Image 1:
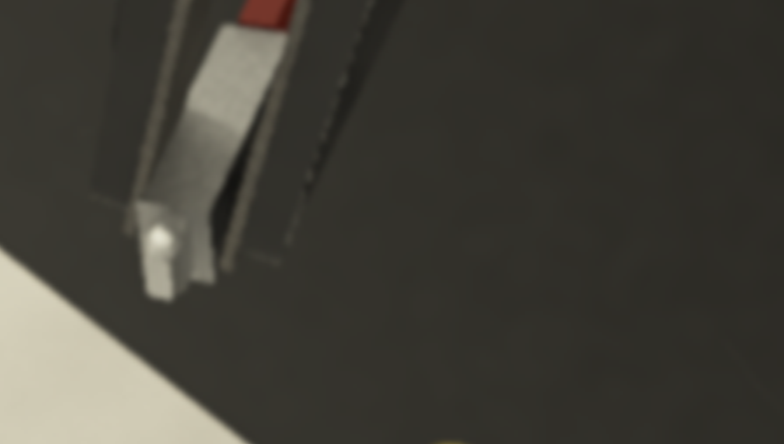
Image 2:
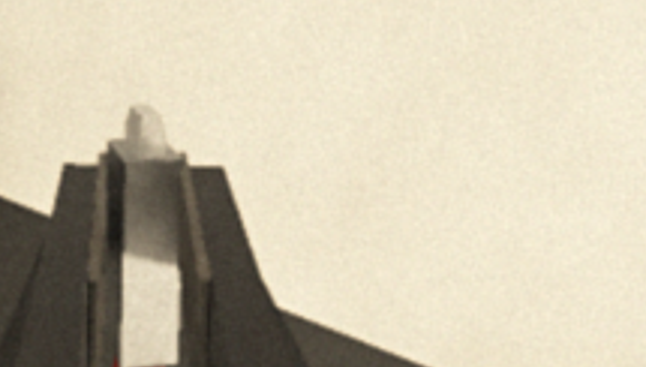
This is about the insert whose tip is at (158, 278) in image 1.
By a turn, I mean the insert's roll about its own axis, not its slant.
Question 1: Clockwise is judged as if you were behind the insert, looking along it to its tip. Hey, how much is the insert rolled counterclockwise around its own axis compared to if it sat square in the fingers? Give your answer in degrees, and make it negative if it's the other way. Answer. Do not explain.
-14
